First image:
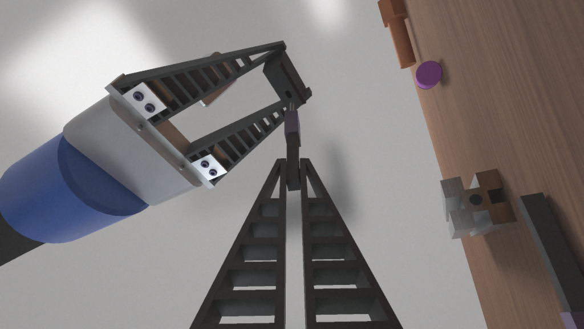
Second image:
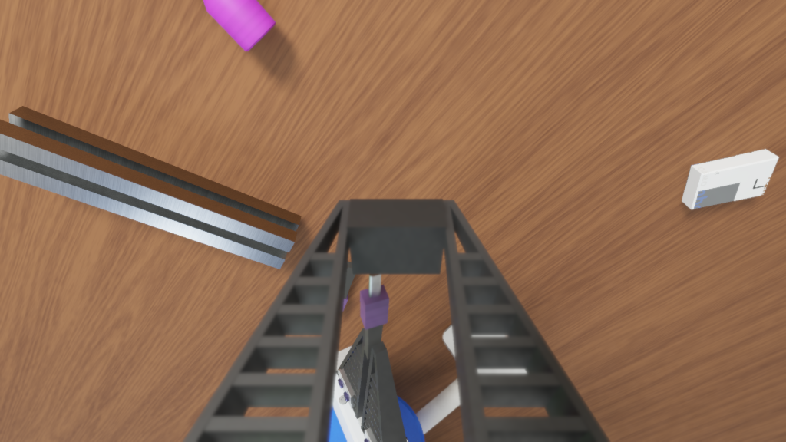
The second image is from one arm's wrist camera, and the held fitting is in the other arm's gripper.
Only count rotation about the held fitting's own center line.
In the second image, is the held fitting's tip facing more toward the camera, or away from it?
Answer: toward
